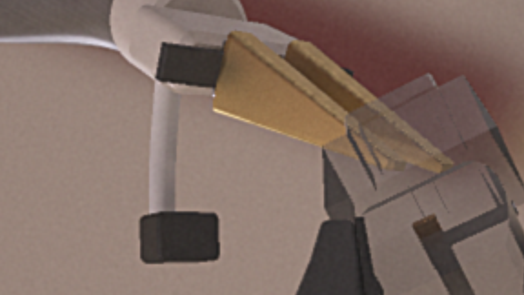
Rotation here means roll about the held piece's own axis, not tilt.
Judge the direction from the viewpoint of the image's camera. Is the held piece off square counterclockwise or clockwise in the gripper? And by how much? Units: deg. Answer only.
27 degrees counterclockwise
